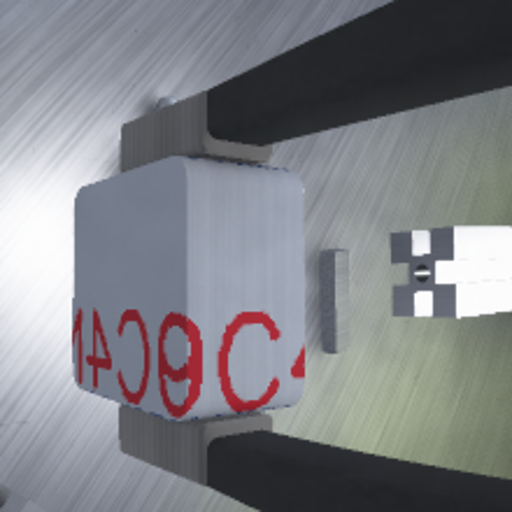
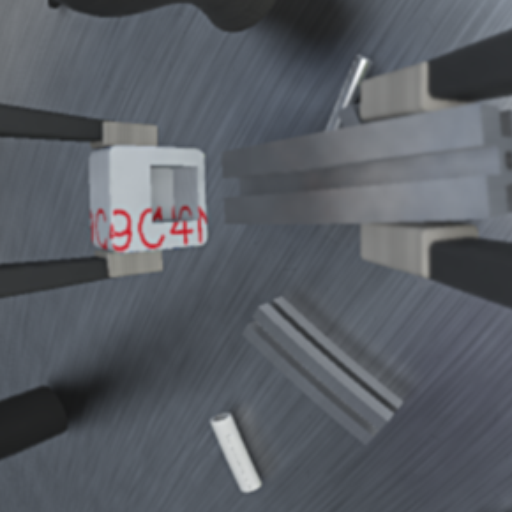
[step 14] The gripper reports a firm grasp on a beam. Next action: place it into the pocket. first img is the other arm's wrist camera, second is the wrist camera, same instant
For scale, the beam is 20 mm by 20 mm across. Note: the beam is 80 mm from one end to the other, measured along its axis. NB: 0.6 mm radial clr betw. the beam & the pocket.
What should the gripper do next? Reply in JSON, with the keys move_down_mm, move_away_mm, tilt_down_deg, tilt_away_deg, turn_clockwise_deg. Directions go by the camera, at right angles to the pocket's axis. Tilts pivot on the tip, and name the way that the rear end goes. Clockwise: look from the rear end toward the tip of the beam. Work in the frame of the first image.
{"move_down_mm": 1.4, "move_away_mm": 5.7, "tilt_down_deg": 2, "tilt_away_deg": 3, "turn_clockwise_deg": 0}
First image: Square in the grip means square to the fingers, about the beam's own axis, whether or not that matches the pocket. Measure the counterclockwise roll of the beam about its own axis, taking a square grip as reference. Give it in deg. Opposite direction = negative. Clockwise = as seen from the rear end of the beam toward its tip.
0
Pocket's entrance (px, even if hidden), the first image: (210, 280)
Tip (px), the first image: (422, 273)
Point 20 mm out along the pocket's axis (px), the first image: (292, 280)
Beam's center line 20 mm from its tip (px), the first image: (473, 270)
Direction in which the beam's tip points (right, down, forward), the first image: [-0.89, -0.01, -0.46]
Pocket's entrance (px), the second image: (175, 193)
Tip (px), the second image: (251, 187)
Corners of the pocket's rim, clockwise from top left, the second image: (150, 164), (197, 165), (199, 220), (152, 223)
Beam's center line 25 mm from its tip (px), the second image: (309, 181)
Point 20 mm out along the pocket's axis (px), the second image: (203, 193)
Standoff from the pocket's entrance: 55 mm
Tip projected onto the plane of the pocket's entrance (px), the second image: (162, 190)
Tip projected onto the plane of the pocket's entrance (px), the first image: (227, 272)
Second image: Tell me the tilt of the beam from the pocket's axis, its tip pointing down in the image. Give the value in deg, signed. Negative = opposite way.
2
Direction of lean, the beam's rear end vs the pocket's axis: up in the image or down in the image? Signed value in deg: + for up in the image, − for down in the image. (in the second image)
2
